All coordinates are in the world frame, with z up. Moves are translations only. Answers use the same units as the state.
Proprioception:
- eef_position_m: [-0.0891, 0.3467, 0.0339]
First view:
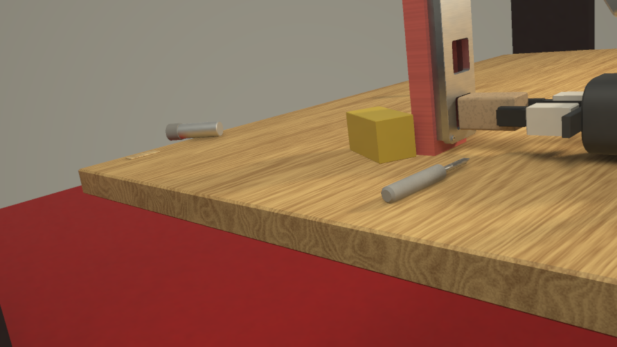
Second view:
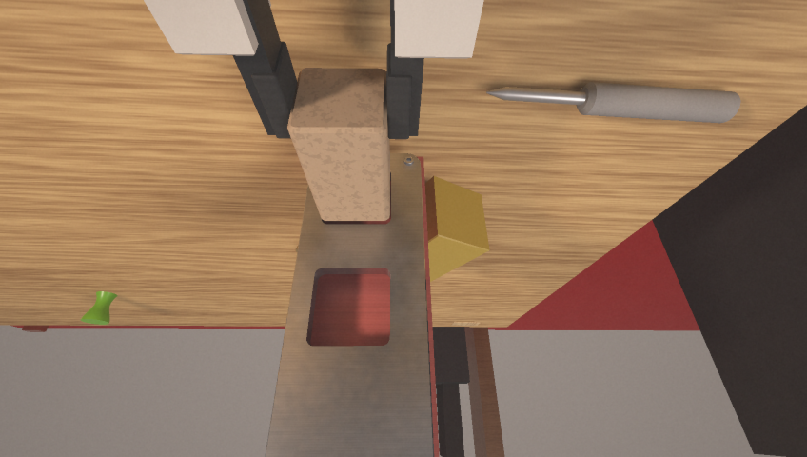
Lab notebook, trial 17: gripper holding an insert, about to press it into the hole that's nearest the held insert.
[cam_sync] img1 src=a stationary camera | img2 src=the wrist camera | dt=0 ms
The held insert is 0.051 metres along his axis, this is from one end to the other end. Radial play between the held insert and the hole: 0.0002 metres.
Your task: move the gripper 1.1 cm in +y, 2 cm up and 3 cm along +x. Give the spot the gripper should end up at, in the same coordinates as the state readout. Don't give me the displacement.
[-0.0591, 0.3577, 0.0539]
